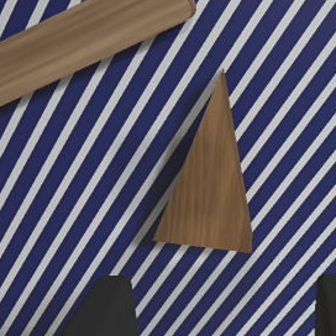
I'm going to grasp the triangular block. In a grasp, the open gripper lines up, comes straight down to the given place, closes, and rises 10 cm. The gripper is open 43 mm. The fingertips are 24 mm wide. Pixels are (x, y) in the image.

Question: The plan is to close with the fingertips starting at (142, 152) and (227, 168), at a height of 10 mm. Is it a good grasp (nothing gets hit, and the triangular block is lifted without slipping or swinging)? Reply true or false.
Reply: false
